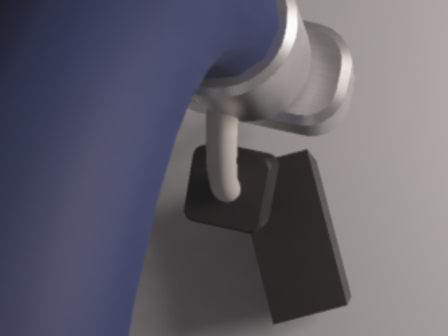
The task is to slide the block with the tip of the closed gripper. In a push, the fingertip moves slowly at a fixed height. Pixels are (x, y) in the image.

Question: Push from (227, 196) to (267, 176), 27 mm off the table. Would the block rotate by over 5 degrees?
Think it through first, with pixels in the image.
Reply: In the image, it goes mostly right.
The center of mass is at (296, 236).
The push's line passes above the center of mass.
Pushing right, above the center of mass, turns it clockwise.
Answer: Yes.
